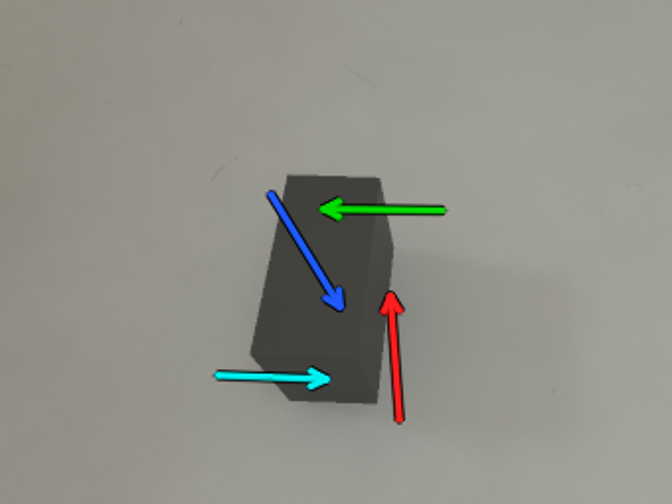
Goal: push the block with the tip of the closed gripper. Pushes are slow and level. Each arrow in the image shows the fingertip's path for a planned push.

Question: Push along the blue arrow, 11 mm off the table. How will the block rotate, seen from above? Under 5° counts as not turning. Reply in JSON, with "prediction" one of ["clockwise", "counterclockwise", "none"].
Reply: {"prediction": "clockwise"}
